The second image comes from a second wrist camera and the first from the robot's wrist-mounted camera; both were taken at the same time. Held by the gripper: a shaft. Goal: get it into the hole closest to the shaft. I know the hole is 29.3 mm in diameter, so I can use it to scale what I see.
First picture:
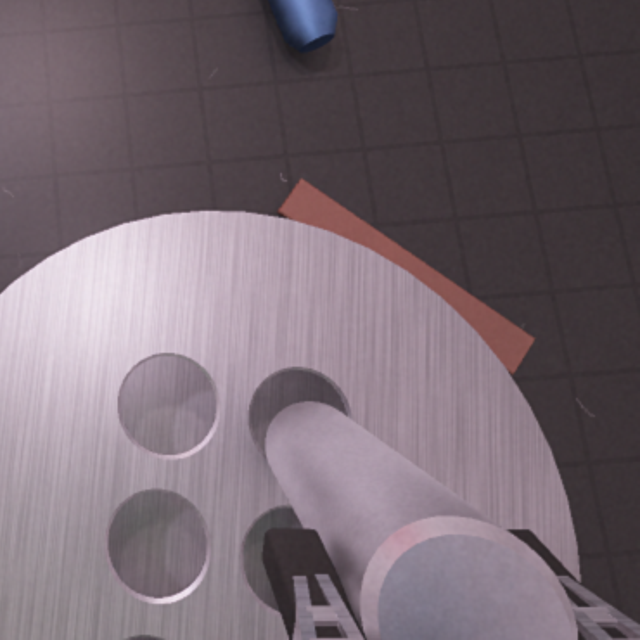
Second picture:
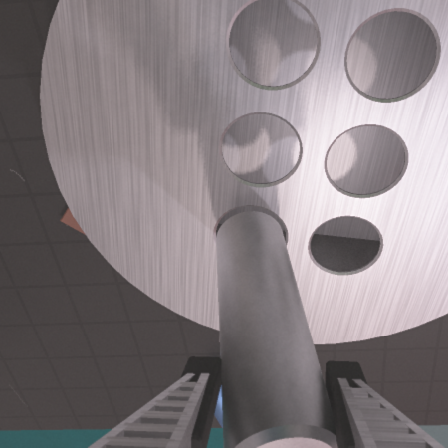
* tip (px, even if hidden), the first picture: [312, 447]
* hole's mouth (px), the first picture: [300, 420]
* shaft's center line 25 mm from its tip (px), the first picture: [339, 478]
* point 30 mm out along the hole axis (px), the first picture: [349, 449]
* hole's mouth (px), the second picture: [250, 236]
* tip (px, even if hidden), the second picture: [249, 236]
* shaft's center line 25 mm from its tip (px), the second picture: [256, 282]
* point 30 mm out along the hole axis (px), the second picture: [245, 290]
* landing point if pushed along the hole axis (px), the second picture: [250, 225]
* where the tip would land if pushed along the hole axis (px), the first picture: [301, 440]
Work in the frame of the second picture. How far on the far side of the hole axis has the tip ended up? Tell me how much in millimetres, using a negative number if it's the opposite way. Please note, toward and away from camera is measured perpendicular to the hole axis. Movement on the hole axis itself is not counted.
-5.8
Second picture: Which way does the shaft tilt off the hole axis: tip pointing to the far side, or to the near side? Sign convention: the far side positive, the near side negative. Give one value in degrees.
0.9
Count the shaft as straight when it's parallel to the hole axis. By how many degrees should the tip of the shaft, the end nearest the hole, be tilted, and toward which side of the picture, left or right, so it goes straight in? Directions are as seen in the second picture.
8.9° to the right
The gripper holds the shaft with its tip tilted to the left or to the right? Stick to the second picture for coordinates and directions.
The tip is tilted to the left.
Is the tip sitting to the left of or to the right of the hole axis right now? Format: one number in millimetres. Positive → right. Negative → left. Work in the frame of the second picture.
-0.6
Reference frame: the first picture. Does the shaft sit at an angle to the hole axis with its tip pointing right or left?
right
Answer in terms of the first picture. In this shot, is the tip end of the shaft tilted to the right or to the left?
It's tilted to the right.
